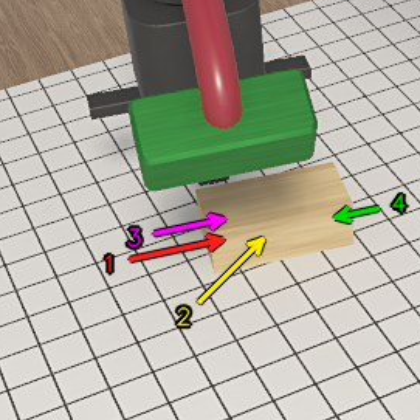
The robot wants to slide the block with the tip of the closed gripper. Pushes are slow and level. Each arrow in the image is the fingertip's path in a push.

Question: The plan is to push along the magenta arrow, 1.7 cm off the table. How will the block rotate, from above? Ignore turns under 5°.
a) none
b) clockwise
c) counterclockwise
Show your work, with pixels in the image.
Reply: The push goes from (155, 233) to (222, 219).
In the image, it goes mostly right.
The center of mass is at (274, 217). Projected to the push's height, it's at (274, 208).
The push's line passes through the center of mass.
Pushing right, through the center of mass, slides it with almost no turn.
Answer: a
